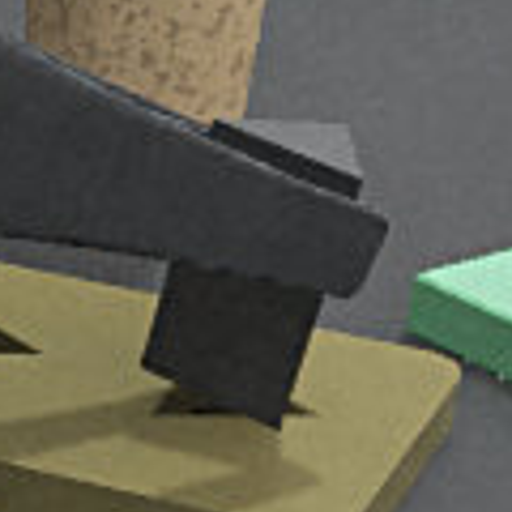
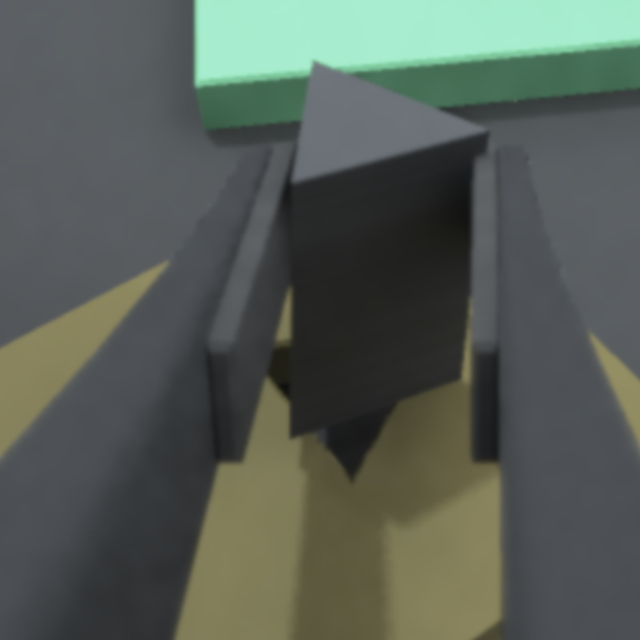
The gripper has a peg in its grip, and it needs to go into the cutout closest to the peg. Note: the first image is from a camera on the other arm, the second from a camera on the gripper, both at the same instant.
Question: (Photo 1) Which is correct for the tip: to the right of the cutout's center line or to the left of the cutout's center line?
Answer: right
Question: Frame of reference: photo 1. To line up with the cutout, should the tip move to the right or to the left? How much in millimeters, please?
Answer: left, 0.8 mm
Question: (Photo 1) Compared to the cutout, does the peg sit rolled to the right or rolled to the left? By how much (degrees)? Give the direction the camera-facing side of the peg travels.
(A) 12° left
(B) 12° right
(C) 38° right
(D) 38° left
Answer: D
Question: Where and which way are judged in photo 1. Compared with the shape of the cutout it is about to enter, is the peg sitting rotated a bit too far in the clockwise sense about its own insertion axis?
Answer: Yes
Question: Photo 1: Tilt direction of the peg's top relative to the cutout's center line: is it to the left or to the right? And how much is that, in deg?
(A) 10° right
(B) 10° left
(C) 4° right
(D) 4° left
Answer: A
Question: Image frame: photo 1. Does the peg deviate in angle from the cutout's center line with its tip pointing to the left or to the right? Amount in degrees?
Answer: left, 10°
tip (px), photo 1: (228, 387)
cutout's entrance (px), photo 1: (221, 393)
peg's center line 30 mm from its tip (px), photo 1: (300, 161)
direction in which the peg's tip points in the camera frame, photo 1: [-0.21, 0.83, 0.52]
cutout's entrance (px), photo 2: (344, 381)
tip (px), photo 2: (353, 372)
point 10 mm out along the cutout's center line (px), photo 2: (337, 323)
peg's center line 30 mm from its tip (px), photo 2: (364, 145)
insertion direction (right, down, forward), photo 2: [0.00, 0.69, 0.72]
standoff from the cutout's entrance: 1.2 mm
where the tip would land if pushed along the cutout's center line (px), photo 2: (354, 379)
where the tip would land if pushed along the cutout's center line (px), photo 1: (227, 396)
